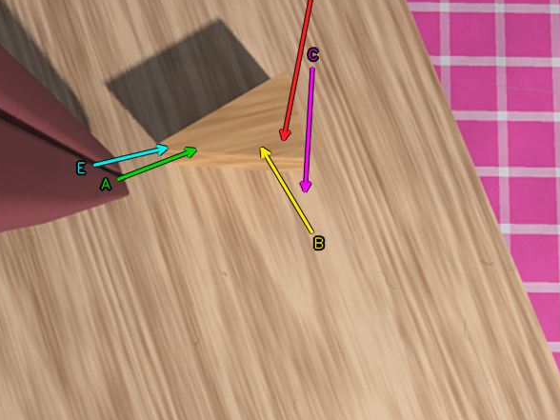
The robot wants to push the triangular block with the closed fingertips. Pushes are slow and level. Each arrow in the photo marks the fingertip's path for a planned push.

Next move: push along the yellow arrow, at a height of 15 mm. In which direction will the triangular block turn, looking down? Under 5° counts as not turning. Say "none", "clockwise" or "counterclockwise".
counterclockwise
